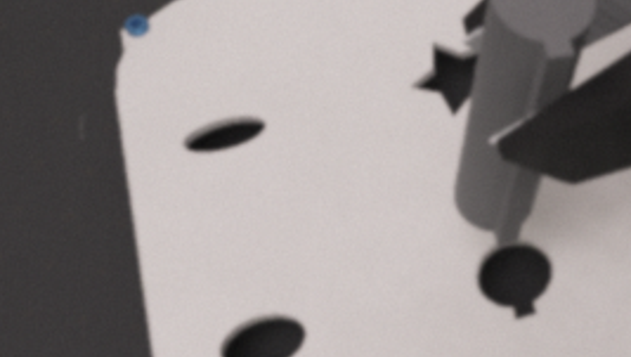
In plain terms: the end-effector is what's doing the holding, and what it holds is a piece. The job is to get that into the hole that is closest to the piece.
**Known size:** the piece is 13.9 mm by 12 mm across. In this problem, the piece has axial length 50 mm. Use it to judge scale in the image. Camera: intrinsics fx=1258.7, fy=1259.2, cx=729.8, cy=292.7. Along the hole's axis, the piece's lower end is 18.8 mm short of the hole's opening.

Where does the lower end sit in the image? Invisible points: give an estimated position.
(494, 196)
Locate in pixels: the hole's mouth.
(514, 272)
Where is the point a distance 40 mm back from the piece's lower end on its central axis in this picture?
(531, 47)
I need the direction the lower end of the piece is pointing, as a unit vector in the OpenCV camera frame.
[-0.28, 0.38, 0.88]
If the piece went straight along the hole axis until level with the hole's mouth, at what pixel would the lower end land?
(512, 253)
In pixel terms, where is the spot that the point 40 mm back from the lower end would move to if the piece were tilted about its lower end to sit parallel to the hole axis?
(442, 30)
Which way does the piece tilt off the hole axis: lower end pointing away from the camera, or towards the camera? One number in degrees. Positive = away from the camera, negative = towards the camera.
+7
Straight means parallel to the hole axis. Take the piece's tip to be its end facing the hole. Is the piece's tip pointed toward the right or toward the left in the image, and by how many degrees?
Toward the left, 14°
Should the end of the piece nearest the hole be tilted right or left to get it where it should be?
right
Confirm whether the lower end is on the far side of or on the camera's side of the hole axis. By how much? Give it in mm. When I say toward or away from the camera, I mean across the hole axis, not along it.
far side, 3.4 mm
